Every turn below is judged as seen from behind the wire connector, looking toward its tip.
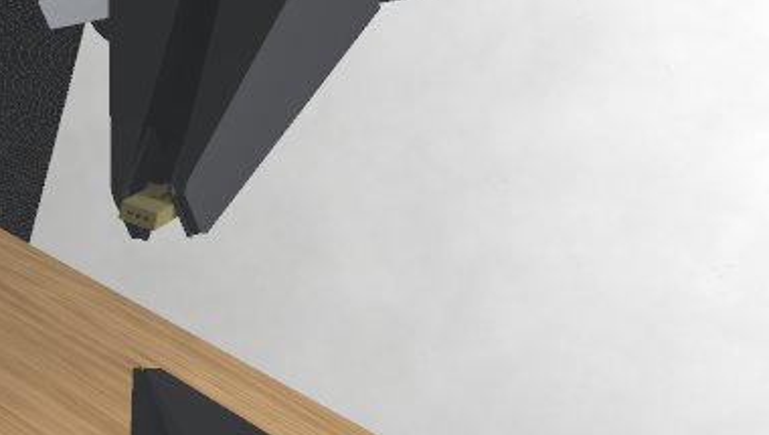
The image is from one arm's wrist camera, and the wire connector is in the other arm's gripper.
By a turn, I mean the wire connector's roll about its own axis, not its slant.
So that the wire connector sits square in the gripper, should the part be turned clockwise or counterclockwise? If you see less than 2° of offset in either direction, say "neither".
Clockwise
